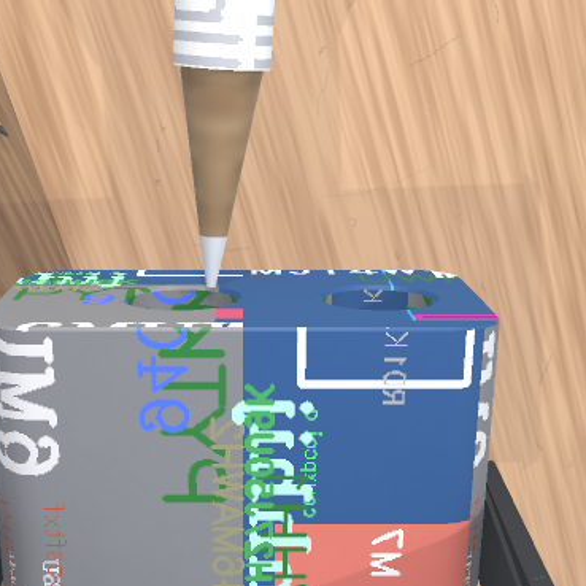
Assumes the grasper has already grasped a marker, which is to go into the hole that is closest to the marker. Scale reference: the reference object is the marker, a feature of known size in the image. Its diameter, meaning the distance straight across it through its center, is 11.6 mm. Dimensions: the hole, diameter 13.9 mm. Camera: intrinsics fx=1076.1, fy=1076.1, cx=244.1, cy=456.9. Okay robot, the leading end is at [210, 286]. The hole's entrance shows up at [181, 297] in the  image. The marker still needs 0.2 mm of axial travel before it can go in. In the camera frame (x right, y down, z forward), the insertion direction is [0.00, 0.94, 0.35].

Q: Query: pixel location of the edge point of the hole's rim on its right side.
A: [237, 296]
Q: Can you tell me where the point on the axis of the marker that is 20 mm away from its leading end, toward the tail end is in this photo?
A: [219, 123]
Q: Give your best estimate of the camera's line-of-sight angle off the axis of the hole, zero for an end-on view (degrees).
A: 78°
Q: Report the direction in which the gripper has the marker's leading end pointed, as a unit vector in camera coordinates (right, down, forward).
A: [-0.06, 0.92, 0.39]
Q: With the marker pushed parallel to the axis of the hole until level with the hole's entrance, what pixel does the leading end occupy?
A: [211, 288]
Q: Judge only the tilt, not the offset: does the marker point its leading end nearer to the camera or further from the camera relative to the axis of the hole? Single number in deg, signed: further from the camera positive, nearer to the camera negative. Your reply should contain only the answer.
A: 3
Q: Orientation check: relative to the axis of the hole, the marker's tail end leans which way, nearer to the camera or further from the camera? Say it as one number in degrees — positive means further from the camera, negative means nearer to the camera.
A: -3
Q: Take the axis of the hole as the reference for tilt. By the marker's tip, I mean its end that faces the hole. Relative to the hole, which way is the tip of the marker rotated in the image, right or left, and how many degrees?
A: Left, 3 degrees
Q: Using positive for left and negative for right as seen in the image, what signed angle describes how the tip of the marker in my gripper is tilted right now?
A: 3°
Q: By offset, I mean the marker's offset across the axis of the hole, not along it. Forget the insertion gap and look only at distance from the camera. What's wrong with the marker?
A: Too far from the camera.
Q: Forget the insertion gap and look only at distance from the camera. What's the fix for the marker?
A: Move it toward the camera.
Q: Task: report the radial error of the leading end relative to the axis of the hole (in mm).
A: 6 mm
